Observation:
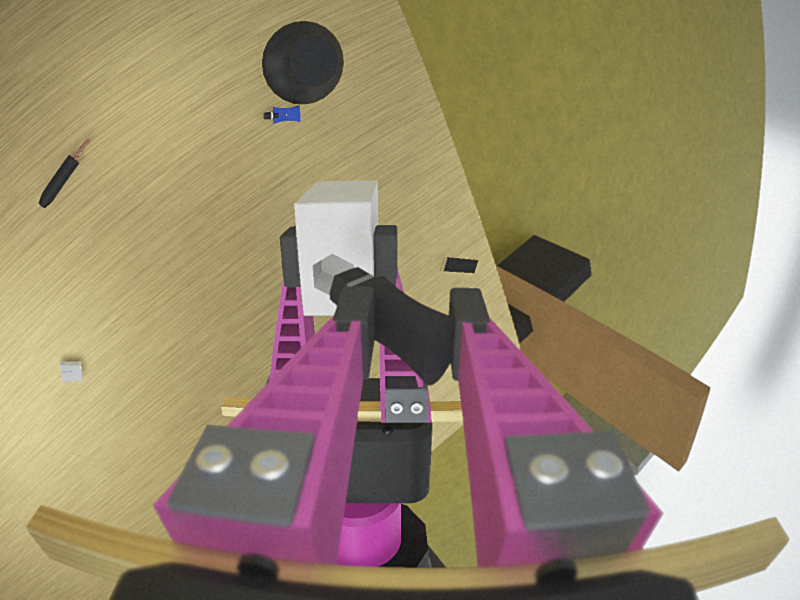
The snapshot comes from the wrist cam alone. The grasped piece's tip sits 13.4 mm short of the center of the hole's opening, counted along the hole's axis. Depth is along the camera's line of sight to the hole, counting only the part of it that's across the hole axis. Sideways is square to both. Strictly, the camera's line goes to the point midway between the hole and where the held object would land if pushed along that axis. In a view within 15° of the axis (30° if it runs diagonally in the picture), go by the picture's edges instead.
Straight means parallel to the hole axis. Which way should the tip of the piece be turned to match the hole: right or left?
Right
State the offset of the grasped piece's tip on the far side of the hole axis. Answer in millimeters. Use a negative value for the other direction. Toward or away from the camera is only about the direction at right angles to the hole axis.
-3.8
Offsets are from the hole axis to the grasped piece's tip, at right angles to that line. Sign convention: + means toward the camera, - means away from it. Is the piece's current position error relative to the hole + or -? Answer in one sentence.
The error is +.
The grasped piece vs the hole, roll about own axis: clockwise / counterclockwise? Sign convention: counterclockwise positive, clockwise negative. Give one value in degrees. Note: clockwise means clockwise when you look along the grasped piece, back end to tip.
-21
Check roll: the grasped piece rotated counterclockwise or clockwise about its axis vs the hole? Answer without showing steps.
Clockwise
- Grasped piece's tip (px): (345, 286)
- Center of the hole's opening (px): (333, 276)
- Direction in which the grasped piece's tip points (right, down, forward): [-0.56, -0.35, 0.75]
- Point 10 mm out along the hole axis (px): (329, 287)
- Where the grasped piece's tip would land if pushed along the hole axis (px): (349, 270)
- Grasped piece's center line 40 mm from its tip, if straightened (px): (326, 351)
